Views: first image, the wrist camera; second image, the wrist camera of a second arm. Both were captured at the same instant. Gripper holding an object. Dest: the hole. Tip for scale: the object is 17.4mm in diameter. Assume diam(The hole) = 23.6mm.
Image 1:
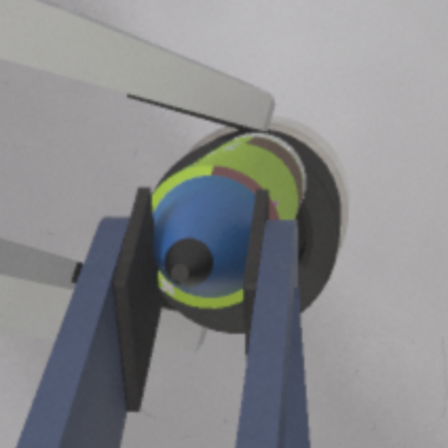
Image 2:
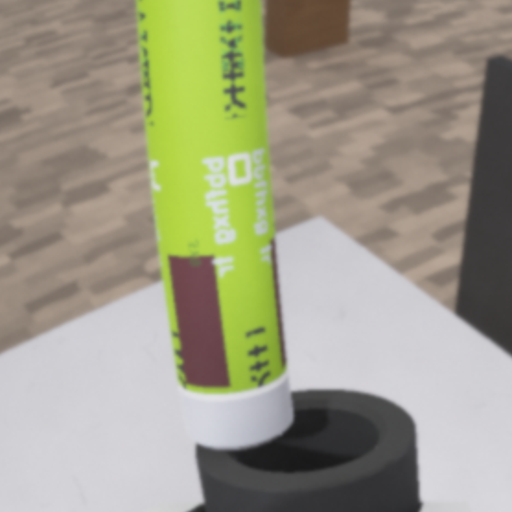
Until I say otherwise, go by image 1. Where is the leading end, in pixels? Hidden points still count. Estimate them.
(257, 181)

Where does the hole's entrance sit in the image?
(240, 236)

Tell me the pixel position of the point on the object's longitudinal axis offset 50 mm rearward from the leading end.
(228, 216)

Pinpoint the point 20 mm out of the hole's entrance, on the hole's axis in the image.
(229, 253)

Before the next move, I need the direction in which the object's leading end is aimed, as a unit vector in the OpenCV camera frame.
[-0.01, -0.02, 1.00]

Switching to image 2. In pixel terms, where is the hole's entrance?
(304, 432)

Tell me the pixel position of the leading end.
(240, 427)

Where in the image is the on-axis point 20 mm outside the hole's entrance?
(292, 312)

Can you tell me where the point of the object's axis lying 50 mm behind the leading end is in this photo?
(205, 108)

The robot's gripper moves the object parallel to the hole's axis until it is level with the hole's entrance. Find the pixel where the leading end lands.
(241, 433)

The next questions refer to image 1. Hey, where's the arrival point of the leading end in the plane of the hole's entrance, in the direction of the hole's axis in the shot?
(257, 180)

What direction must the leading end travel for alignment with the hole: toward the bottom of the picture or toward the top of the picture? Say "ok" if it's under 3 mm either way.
down

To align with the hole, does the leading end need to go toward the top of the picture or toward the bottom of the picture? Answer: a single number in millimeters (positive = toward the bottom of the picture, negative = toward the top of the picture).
10.0

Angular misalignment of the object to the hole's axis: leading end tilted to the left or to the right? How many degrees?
0 degrees

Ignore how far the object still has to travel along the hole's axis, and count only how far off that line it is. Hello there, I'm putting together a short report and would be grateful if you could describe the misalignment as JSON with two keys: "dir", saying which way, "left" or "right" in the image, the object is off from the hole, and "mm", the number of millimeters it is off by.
{"dir": "right", "mm": 3.1}

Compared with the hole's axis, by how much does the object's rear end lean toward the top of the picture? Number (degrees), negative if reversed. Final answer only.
0
